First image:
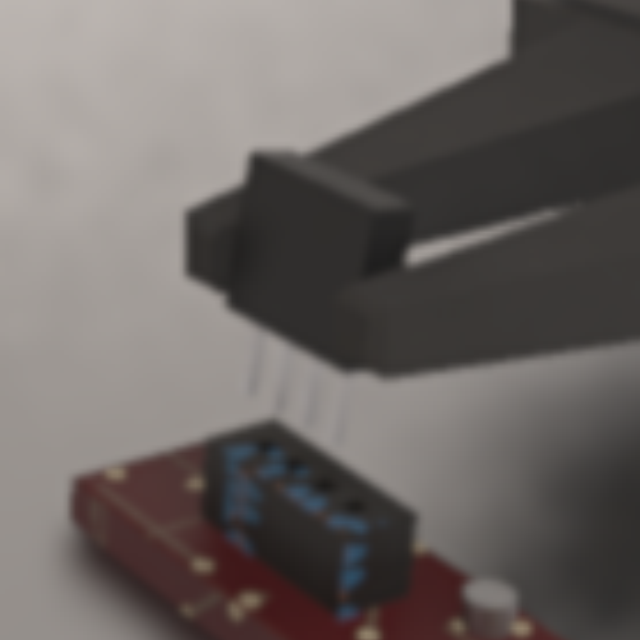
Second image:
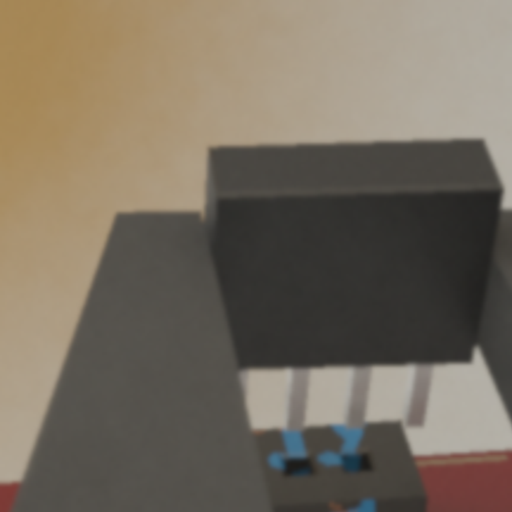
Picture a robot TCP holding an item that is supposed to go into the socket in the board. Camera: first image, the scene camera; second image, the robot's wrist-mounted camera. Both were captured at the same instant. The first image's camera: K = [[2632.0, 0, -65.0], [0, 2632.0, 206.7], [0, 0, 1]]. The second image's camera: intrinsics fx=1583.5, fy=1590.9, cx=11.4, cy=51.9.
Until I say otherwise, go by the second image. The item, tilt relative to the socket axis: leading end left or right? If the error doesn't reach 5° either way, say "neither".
neither
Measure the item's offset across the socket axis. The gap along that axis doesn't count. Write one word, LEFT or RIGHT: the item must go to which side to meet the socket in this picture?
LEFT
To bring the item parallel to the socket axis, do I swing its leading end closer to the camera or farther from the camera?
closer
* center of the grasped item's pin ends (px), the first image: (289, 418)
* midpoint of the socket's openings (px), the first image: (309, 474)
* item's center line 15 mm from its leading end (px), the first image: (311, 291)
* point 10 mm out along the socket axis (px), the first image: (316, 393)
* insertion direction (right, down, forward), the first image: [-0.02, 0.92, 0.39]
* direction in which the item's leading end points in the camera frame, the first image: [-0.12, 0.95, 0.28]
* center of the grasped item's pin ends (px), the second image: (323, 423)
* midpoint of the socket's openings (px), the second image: (268, 465)
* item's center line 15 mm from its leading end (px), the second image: (338, 292)
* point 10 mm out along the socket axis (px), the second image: (268, 372)
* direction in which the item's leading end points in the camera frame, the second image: [0.03, 0.82, 0.57]
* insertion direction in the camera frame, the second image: [0.08, 0.90, 0.44]
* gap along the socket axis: 4.6 mm
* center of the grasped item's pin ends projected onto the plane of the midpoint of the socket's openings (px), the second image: (323, 465)
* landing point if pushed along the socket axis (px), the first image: (286, 455)
